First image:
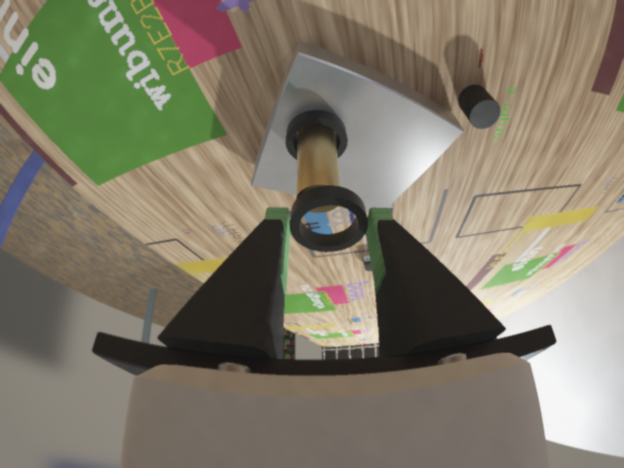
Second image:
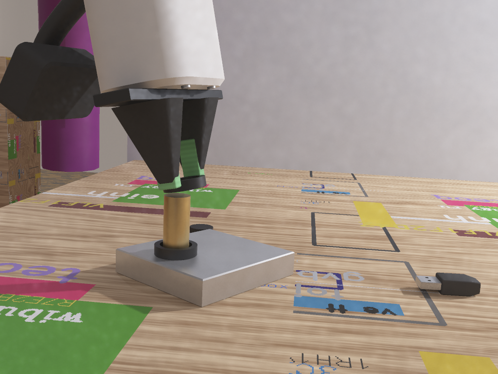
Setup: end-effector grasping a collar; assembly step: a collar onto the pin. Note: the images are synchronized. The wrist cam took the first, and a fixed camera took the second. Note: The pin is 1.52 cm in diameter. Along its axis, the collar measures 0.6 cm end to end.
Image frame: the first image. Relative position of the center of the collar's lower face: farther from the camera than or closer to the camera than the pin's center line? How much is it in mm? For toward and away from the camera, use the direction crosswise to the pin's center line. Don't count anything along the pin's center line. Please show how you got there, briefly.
The first image: leading end at (328, 214), pin at (319, 199)
The second image: leading end at (185, 188), pin at (177, 195)
Let g be the gap along the axis, d the offset away from the first image's camera, and s the offset to the right in the first image
s ≈ 2.8 mm
In the first image it looks 5.1 mm out along the axis: 0.79 g + 0.61 d - 0.01 s = 5.1
In the second image it looks 4.4 mm across the axis (right is positive): 0.92 d + 0.39 s = 4.4
Solving: g = 3.7 mm, d = 3.6 mm
Answer: 3.6 mm farther
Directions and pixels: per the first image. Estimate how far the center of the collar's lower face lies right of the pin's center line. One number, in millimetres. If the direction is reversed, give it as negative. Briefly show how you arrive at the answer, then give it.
Leading end at (328, 214), pin at (319, 199)
Gap along the axis ≈ 3.7 mm
Pushed straight on, it lands at (327, 206)
Its miss has a component of 8.2 px right
Scale that way ≈ 2.98 px/mm
Offset = 8.2 / 2.98 = 2.8 mm
Answer: 2.8
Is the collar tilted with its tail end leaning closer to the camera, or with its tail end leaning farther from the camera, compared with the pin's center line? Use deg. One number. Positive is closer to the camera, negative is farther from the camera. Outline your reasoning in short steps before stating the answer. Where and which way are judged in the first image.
If it were straight, the collar would be seen about 56° from end-on
It's seen about 44° from end-on
Its tail end leans 56 - 44 = 12° closer to the camera, so its leading end points farther from the camera
Answer: 12
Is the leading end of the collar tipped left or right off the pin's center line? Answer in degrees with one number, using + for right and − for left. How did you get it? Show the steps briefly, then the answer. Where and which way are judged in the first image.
Leading end at (328, 214)
10 mm back along its center line: (329, 237)
If it were straight, that would be at (329, 241)
The difference has a component of 0.1 px left
At about 3.22 px/mm, that's 0.1 / 3.22 = 0.0 mm
Its tail end leans asin(0.0 / 10) = 0° that way
Answer: 0
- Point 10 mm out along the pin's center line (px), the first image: (320, 225)
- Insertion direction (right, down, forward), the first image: [-0.02, -0.86, 0.51]
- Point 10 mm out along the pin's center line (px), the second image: (177, 178)
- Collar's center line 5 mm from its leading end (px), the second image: (183, 180)
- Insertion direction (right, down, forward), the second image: [-0.05, 0.98, 0.17]
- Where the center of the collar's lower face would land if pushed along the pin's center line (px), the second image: (185, 195)
